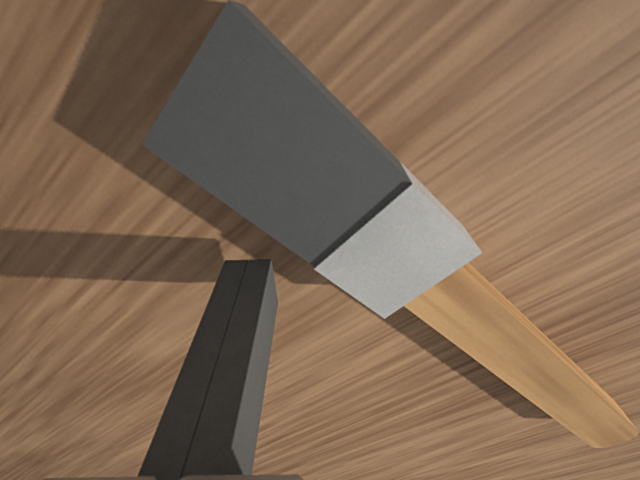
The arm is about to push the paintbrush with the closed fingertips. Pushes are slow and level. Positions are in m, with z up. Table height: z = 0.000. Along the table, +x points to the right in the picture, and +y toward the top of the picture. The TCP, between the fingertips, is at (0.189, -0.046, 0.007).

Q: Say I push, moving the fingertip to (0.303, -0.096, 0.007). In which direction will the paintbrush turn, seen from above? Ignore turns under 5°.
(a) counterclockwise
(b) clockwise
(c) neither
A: a

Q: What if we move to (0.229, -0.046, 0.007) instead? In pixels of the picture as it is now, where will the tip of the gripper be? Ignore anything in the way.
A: (395, 280)

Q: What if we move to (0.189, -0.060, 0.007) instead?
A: (258, 314)
